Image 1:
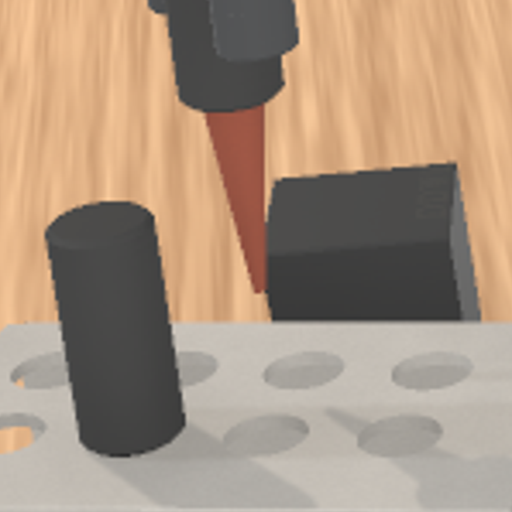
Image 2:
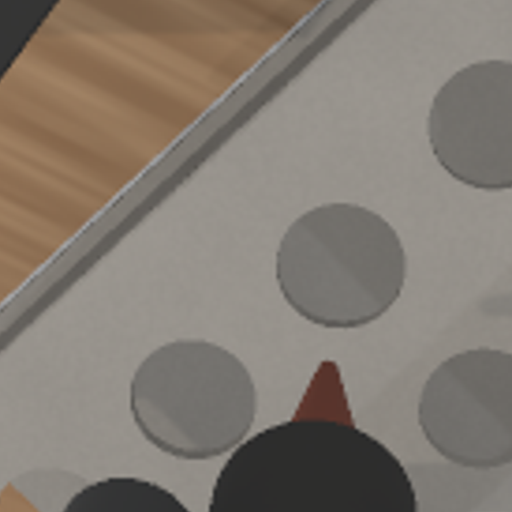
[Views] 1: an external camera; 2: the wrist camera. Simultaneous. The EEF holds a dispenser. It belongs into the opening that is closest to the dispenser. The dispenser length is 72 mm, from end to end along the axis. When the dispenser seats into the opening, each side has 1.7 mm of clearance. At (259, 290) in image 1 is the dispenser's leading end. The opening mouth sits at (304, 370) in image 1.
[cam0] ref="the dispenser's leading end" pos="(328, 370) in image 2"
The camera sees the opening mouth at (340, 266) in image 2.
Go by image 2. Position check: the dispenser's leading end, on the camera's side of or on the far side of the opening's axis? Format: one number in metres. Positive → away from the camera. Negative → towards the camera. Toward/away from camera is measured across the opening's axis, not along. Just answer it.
+0.006
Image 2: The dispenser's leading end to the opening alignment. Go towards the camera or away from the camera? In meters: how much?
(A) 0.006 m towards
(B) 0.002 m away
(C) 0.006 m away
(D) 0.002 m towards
A
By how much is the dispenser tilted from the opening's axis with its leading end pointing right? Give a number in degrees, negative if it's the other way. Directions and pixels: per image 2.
0
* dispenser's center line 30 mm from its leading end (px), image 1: (235, 121)
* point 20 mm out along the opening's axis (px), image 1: (289, 261)
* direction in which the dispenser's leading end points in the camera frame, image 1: [0.05, 0.93, 0.35]
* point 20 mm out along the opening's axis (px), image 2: (335, 326)
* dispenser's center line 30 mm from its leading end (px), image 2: (316, 489)
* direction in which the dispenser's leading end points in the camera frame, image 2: [0.00, -0.11, 0.99]
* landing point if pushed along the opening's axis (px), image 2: (333, 317)
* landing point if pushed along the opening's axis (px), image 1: (272, 380)
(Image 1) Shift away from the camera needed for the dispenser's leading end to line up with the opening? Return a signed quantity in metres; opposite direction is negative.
+0.002
